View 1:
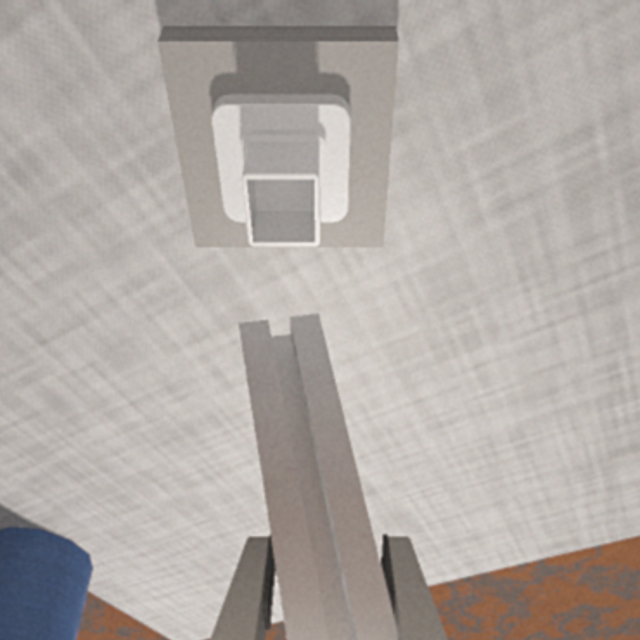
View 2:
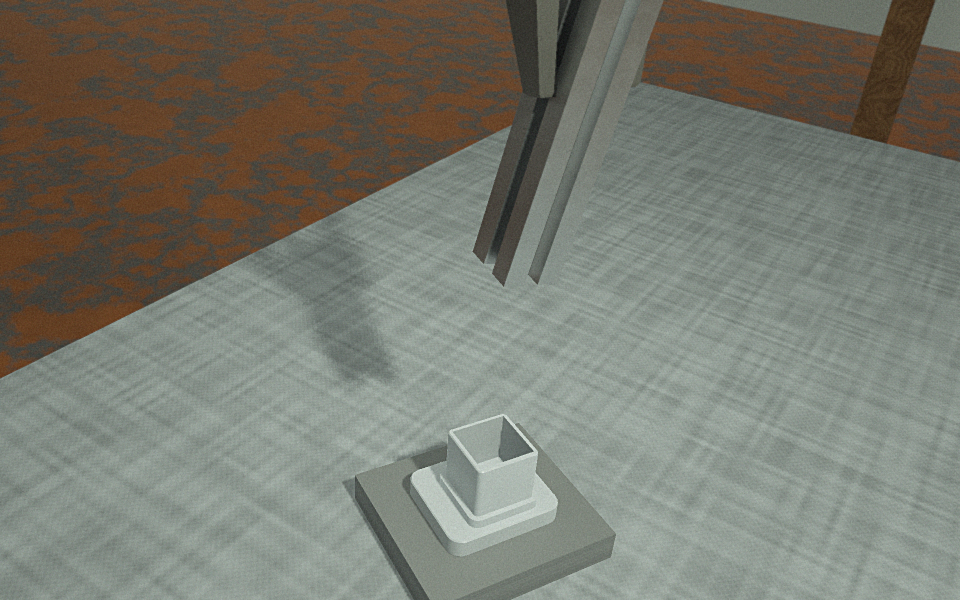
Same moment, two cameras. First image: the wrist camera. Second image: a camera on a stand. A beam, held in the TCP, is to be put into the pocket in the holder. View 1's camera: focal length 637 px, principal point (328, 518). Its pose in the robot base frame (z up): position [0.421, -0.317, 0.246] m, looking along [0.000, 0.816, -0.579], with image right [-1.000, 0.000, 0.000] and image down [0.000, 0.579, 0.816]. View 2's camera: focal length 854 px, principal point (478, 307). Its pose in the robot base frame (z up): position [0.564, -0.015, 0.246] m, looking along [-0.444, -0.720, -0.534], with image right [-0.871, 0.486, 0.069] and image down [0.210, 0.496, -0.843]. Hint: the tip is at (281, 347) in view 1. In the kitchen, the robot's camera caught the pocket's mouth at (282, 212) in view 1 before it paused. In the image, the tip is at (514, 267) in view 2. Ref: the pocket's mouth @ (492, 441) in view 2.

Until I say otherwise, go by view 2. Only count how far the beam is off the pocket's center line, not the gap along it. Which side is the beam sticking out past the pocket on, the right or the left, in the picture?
right

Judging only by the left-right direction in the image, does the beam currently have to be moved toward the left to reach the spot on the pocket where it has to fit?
Yes

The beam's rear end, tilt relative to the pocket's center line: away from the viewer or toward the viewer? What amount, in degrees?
Away, 1 degree

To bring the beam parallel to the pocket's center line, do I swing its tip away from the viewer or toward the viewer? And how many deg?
Away, 1 degree

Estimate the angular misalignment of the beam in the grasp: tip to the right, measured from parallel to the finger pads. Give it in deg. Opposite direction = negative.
-10

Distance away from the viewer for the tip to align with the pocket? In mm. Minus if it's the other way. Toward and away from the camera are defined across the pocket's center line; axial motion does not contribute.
-3

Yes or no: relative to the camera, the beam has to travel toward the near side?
Yes

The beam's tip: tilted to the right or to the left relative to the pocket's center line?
Left

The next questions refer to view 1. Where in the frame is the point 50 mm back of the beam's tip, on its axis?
(313, 511)

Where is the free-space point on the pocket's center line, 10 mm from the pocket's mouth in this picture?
(281, 229)

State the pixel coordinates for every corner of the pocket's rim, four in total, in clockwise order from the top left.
(246, 179), (314, 179), (315, 242), (252, 242)

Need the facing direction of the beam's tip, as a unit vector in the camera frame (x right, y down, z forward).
[-0.18, -0.85, 0.49]

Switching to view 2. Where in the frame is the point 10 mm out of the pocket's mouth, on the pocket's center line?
(495, 419)

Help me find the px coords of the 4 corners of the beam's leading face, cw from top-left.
(472, 251), (524, 250), (556, 283), (503, 286)

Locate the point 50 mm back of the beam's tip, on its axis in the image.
(565, 119)

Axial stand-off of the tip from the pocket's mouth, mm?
69 mm

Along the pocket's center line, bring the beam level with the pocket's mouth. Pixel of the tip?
(496, 435)

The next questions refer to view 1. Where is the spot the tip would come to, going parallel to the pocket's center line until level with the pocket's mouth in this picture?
(290, 206)

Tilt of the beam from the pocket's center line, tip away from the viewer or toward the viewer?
Toward

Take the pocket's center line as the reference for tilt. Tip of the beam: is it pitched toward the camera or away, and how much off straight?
Toward, 4°
